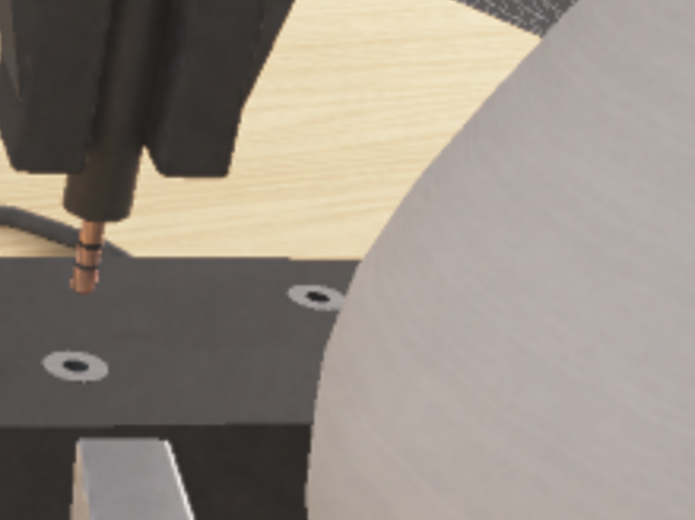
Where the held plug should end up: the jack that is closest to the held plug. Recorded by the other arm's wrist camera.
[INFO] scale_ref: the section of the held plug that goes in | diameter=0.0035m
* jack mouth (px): [75, 366]
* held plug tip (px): [82, 290]
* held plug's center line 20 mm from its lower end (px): [103, 169]
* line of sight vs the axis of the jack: 63.8°
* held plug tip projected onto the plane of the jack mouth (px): [74, 346]
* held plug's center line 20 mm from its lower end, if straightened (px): [100, 163]

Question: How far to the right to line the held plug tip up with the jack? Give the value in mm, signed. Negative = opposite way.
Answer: 0.7

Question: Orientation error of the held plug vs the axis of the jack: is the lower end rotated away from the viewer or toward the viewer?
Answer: away

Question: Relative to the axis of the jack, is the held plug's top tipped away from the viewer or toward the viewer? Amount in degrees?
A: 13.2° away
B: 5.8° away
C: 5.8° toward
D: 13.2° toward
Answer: C

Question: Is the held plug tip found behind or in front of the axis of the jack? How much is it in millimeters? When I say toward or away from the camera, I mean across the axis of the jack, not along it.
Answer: 6.8 mm behind

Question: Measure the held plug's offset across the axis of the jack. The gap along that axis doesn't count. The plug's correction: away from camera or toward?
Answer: Toward the camera.
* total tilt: 6.0°
